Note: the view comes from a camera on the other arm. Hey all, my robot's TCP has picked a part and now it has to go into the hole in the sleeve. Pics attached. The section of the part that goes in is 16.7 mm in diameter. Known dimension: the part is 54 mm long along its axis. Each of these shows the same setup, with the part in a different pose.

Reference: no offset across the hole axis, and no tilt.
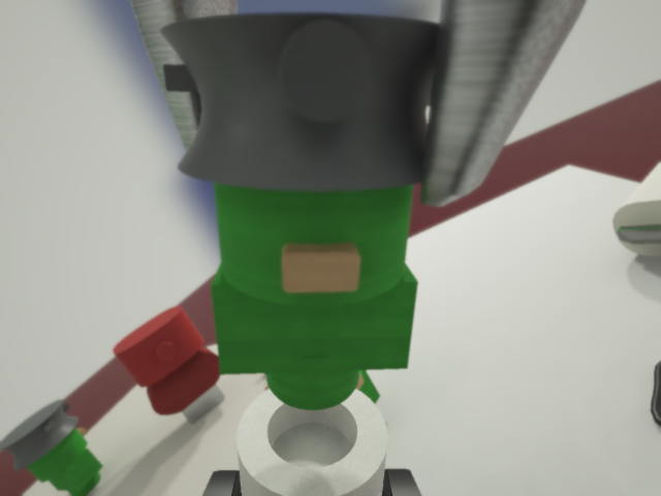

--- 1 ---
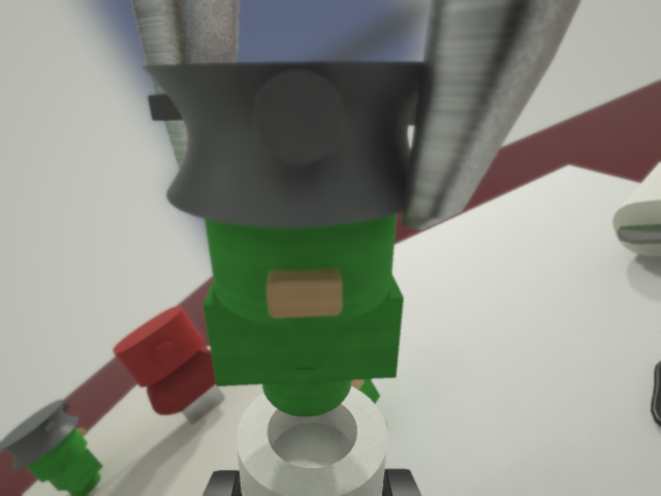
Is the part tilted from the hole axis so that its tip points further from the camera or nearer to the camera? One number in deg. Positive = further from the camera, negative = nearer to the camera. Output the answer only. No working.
3
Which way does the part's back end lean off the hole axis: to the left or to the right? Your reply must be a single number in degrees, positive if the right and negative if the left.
-1
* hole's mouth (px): [312, 427]
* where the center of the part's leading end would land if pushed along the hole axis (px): [307, 420]

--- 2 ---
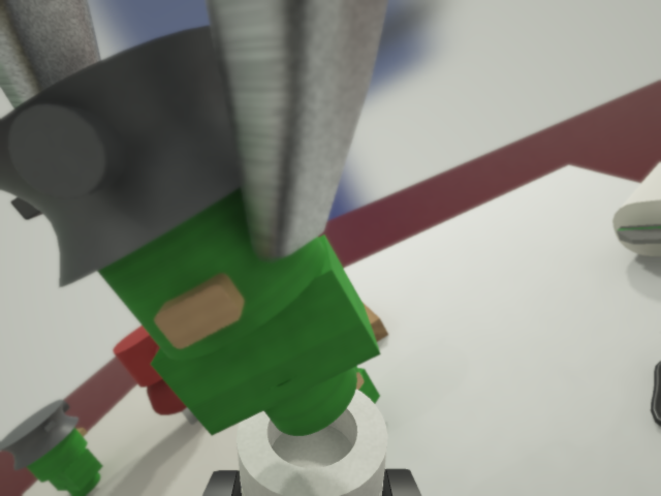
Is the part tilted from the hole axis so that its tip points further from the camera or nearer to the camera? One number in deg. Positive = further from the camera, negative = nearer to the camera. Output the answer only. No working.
-1
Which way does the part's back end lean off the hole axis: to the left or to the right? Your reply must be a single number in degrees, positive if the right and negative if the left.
-29
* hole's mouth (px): [312, 427]
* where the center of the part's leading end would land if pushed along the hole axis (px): [315, 442]

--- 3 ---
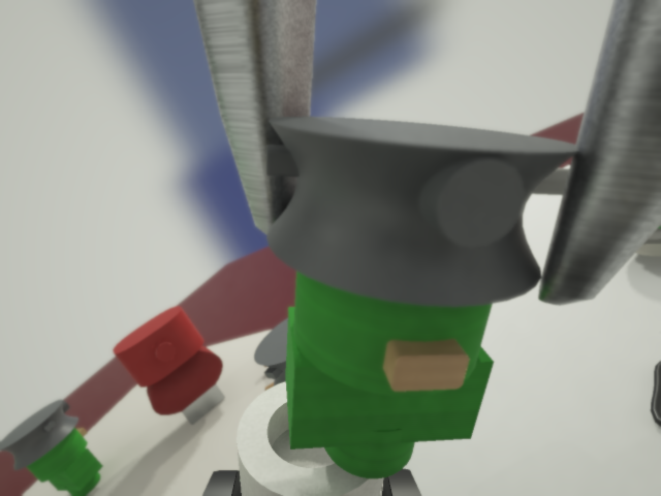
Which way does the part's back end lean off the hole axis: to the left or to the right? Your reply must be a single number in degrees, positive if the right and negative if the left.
3
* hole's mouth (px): [312, 427]
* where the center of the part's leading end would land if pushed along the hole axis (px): [365, 446]

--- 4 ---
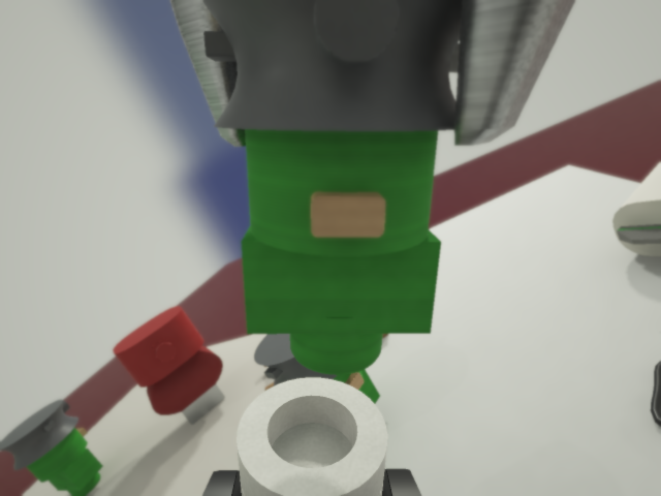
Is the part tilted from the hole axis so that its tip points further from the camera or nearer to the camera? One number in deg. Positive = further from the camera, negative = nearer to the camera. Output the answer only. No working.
-3
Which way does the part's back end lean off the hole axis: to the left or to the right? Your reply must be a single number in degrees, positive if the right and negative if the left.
0
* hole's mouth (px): [312, 427]
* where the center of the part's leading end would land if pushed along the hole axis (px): [333, 416]

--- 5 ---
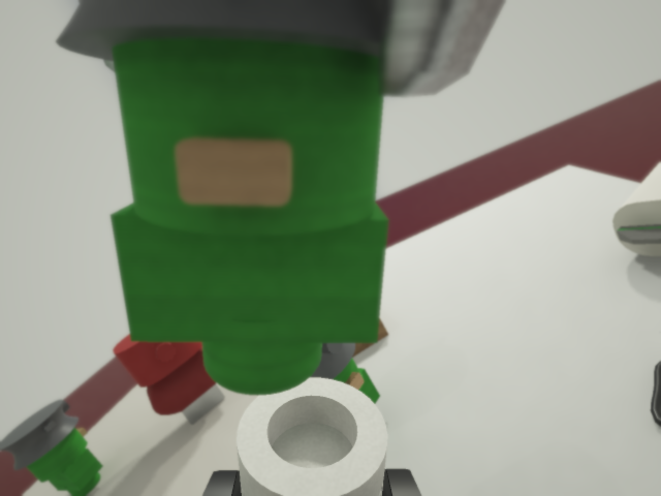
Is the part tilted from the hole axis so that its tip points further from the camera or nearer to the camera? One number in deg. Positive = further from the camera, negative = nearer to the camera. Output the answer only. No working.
-2
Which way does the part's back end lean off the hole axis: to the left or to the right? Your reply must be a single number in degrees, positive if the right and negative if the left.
1
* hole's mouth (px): [312, 427]
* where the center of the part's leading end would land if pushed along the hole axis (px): [270, 475]

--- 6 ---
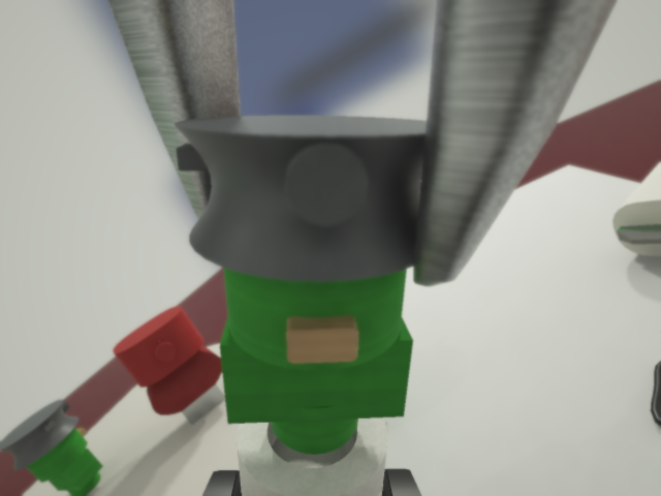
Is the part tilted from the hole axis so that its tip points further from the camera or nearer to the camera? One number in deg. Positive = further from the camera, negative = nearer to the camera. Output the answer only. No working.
0
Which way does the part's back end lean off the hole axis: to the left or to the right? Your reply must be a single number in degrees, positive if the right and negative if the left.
0
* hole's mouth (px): [312, 427]
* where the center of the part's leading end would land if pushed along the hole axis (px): [314, 428]

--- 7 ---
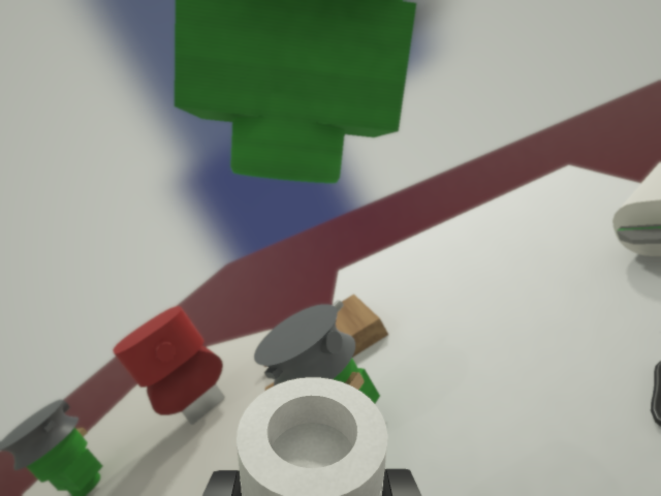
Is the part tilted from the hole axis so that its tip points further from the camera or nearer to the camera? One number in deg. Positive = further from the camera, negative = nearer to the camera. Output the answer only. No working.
-9
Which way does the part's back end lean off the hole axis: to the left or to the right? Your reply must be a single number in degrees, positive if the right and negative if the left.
5
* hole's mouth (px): [312, 427]
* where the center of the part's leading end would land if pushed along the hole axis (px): [290, 414]
